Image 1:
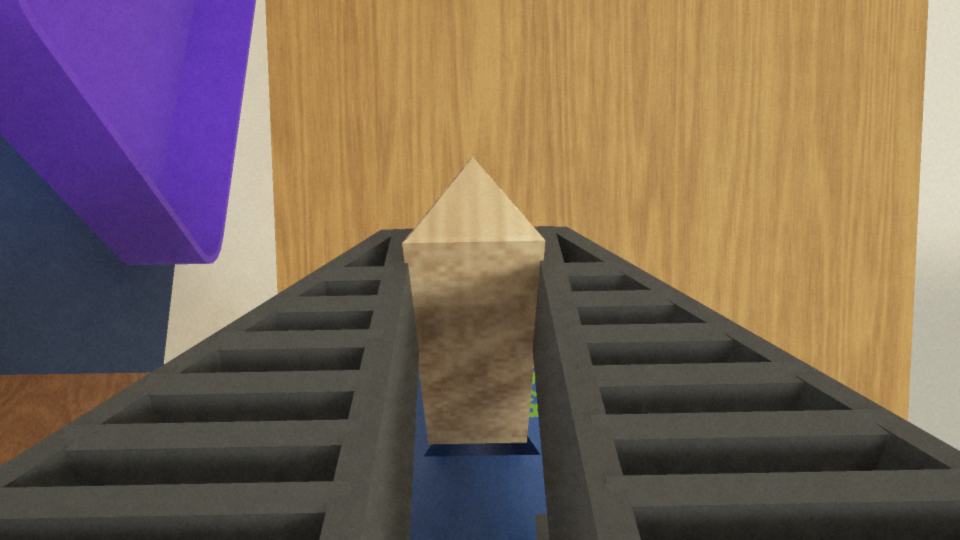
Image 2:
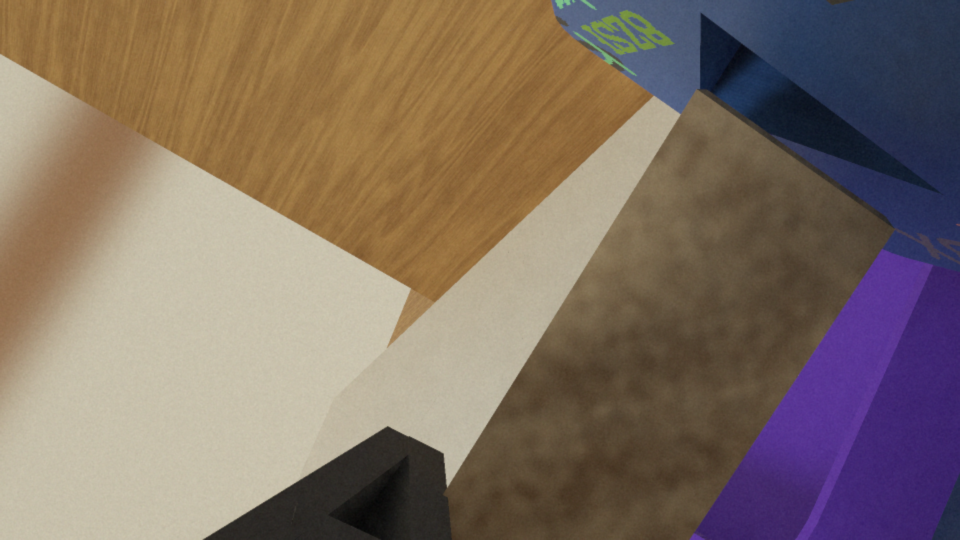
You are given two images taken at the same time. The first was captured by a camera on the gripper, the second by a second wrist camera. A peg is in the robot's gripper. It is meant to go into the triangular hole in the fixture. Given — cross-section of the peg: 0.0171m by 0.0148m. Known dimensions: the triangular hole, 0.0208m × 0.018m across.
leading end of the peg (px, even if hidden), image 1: (477, 418)
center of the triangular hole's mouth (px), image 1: (481, 424)
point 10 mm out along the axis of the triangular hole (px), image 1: (481, 397)
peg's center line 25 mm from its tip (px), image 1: (475, 342)
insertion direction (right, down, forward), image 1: [0.00, 0.62, 0.78]
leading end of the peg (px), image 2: (763, 151)
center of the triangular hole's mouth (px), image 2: (776, 108)
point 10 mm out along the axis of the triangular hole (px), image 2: (697, 230)
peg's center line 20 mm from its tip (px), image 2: (609, 391)
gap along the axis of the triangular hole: 3.0 mm
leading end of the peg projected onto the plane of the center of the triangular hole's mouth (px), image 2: (787, 114)
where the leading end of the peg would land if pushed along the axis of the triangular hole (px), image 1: (477, 426)

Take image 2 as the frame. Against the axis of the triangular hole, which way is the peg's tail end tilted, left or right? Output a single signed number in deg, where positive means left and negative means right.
0

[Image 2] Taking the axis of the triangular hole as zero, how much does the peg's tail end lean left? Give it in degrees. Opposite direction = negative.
0

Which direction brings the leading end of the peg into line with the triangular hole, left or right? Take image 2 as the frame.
left

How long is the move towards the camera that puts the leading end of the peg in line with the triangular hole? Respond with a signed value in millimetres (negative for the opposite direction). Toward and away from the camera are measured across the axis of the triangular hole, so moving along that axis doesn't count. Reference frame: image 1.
-0.4

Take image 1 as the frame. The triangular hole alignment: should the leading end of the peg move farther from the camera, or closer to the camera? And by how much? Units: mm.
0.4 mm farther
